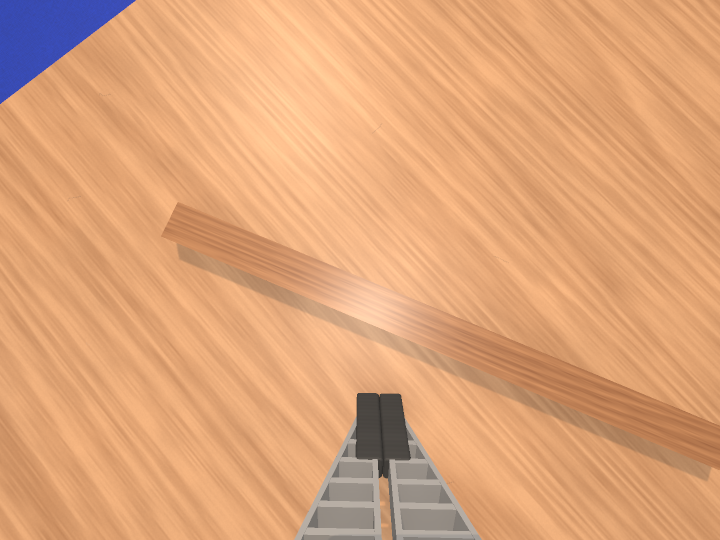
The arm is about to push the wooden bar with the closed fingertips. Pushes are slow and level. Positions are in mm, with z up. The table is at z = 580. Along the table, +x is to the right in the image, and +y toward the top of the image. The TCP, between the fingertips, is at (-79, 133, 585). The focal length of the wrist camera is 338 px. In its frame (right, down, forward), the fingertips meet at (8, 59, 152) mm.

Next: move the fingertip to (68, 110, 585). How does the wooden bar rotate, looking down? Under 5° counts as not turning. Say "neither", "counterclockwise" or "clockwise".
neither

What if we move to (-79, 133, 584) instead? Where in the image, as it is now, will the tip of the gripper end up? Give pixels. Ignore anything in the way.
(378, 400)

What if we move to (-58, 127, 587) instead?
(426, 416)

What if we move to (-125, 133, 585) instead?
(277, 401)

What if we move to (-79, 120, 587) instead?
(379, 433)
